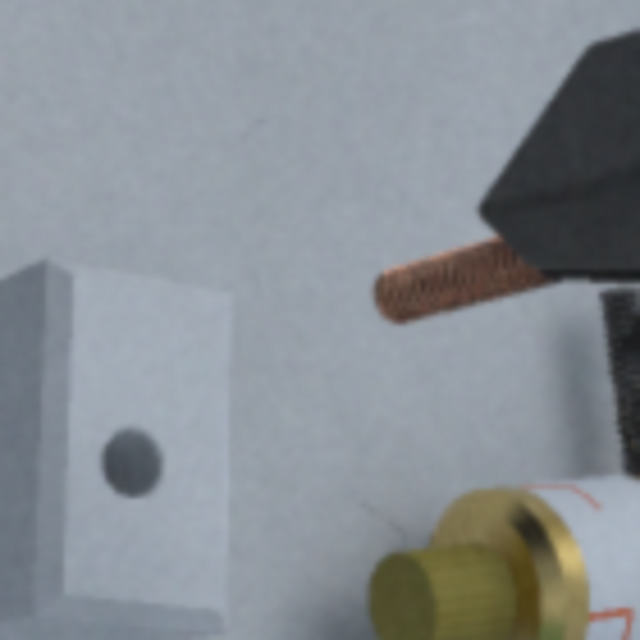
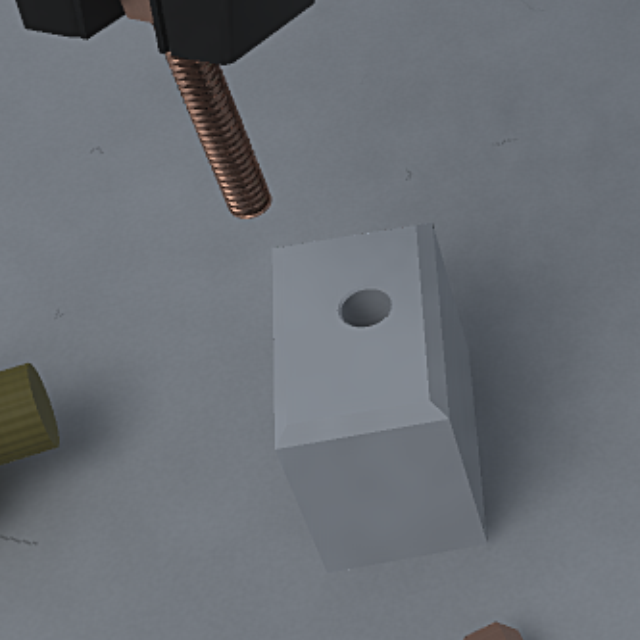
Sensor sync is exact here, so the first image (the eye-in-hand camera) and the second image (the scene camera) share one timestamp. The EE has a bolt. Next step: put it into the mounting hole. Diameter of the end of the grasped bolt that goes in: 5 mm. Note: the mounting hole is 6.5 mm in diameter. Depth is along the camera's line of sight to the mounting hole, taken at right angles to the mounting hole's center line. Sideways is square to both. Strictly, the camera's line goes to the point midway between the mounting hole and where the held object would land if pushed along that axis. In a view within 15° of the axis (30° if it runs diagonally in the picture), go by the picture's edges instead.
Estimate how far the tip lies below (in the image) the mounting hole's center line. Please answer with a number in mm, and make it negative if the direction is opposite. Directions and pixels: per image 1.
-7.2

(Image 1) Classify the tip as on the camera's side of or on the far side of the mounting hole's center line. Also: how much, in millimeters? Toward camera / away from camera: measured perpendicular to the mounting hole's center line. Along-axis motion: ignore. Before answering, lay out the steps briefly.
Image 1: tip at [393, 297], mounting hole at [133, 463]
Image 2: tip at [251, 205], mounting hole at [365, 306]
Let g be the gap along the axis, d the offset away from image 1's camera, and s the offset downward in image 1
s ≈ -7.2 mm
In image 1 it looks 25.4 mm out along the axis: 0.55 g + 0.84 d + 0.03 s = 25.4
In image 2 it looks 14.9 mm out along the axis: 0.68 g - 0.14 d + 0.72 s = 14.9
Solving: g = 31.6 mm, d = 9.8 mm
=> far side, 9.8 mm
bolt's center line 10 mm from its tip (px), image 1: [472, 275]
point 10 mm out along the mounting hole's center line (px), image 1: [190, 447]
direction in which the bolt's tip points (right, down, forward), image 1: [-0.56, 0.19, 0.80]
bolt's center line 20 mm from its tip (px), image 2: [197, 72]
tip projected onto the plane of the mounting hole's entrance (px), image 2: [316, 376]
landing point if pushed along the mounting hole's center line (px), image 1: [192, 366]

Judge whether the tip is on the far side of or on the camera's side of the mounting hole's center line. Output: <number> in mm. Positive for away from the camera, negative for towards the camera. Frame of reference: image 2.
-8.9
